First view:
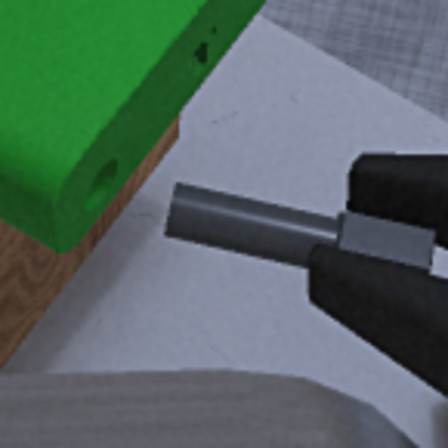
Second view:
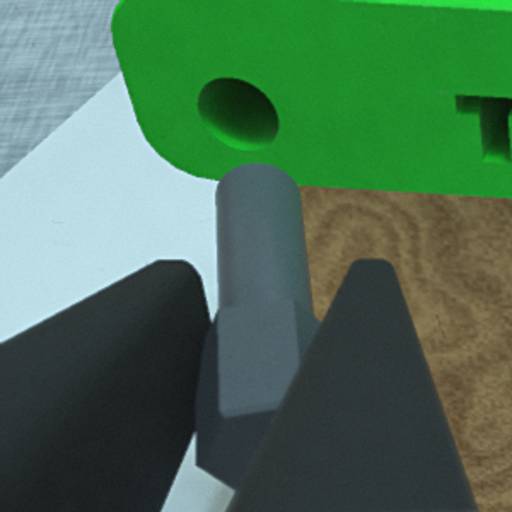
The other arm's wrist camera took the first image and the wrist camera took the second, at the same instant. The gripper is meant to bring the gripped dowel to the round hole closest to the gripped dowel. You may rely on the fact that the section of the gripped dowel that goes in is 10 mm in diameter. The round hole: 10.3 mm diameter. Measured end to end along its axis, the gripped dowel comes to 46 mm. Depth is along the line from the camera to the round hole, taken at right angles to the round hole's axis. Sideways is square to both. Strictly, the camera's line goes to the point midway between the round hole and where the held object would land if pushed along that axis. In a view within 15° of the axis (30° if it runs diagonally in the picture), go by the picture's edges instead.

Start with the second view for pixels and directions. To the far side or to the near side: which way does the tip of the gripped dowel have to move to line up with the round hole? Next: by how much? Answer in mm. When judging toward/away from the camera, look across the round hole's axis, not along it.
0.8 mm to the near side
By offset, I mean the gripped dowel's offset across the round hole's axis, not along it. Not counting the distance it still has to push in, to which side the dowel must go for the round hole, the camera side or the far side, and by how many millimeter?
To the camera side, 0.8 mm.
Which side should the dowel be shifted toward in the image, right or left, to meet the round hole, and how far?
Left, 7.5 mm
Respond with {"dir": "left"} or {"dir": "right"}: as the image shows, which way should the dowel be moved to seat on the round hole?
{"dir": "left"}
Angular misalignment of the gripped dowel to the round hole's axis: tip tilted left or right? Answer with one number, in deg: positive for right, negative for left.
-17.4
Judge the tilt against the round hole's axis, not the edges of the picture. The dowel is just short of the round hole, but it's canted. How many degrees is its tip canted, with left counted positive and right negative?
+17.4°
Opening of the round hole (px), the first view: [101, 184]
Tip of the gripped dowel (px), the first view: [170, 209]
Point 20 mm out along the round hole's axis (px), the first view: [198, 240]
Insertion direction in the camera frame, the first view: [-0.83, -0.49, 0.26]
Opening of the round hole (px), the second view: [238, 114]
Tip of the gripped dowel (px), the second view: [258, 197]
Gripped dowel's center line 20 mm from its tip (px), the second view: [265, 295]
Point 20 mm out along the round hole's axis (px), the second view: [177, 195]
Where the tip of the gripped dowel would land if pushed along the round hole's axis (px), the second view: [287, 154]
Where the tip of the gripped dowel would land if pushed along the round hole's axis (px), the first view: [118, 179]
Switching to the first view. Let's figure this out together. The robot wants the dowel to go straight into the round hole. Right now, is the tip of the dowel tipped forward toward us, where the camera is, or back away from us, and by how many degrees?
Forward toward us, 11.9 degrees.
